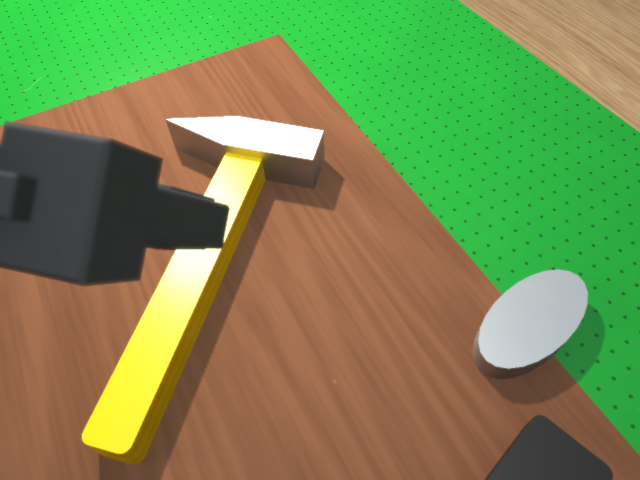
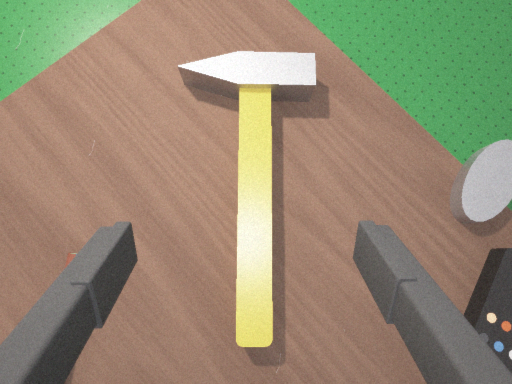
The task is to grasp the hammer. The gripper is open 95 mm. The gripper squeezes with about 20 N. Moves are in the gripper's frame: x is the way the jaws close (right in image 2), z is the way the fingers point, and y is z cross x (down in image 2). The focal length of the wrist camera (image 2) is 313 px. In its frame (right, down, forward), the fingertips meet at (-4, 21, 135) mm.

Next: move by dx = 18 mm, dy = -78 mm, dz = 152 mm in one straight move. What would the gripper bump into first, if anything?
Nothing

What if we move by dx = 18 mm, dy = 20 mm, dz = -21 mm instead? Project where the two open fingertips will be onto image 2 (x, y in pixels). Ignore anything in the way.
(171, 314) and (409, 311)

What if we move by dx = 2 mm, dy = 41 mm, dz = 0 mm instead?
(151, 314) and (347, 311)

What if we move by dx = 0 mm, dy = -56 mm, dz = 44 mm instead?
(147, 93) and (342, 94)

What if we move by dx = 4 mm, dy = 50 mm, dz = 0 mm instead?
(157, 327) and (348, 324)
